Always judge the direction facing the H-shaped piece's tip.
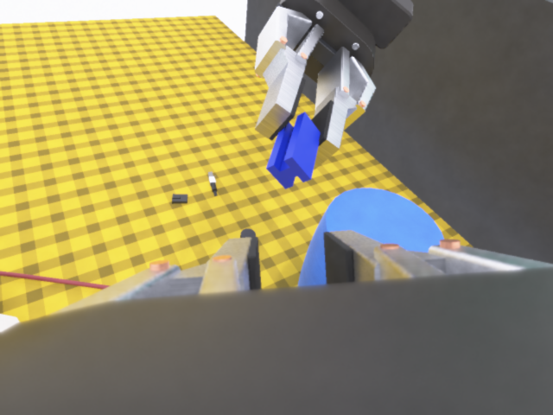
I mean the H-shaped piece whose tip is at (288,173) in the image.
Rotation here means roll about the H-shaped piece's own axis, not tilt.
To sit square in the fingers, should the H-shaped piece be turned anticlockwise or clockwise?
Anticlockwise
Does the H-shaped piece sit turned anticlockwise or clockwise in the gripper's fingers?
Clockwise
